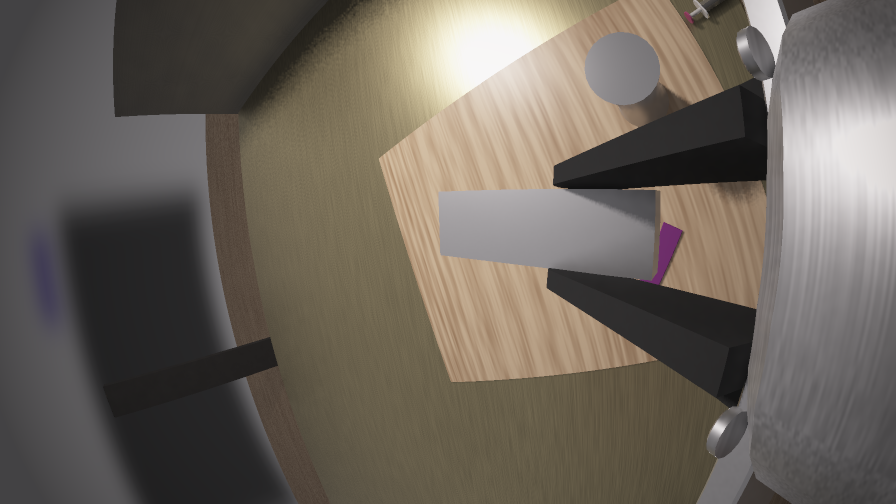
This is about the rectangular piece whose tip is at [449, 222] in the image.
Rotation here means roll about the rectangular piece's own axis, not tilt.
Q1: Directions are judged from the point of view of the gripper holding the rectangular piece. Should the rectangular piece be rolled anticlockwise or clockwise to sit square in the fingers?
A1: Clockwise
